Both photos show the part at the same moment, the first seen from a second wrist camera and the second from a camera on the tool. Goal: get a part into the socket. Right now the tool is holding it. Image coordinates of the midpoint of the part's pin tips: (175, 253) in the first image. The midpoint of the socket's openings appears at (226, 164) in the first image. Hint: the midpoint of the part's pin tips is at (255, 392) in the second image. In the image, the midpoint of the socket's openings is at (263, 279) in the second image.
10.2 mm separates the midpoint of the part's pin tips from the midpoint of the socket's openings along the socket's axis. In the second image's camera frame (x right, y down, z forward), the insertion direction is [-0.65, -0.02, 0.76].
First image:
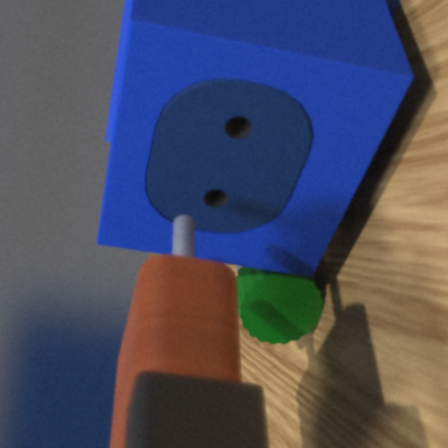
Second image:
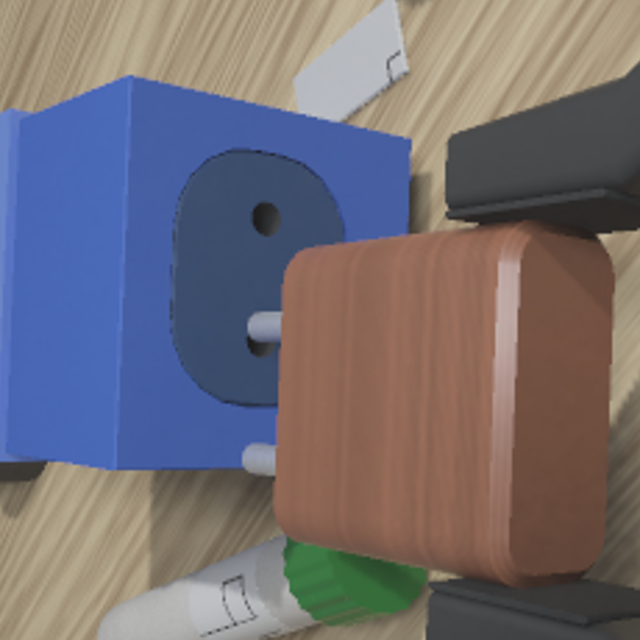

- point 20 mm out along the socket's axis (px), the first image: (229, 232)
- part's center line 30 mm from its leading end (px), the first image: (171, 369)
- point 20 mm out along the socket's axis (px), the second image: (340, 272)
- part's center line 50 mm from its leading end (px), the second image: (496, 402)
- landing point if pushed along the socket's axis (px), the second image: (219, 391)
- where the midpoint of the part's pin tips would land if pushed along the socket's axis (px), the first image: (176, 220)
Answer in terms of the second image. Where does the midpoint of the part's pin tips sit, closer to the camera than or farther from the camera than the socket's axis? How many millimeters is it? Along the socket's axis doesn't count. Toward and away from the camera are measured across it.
closer, 8.6 mm
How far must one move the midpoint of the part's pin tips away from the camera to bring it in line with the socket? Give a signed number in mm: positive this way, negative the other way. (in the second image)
8.6
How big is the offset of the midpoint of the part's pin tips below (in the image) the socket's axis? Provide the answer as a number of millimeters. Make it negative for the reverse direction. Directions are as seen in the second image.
16.9
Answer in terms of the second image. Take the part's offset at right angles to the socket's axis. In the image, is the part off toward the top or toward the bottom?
Bottom
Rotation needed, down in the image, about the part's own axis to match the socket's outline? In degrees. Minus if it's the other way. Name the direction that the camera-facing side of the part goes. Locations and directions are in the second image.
0
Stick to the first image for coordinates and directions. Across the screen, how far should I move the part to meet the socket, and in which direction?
10.7 mm to the right
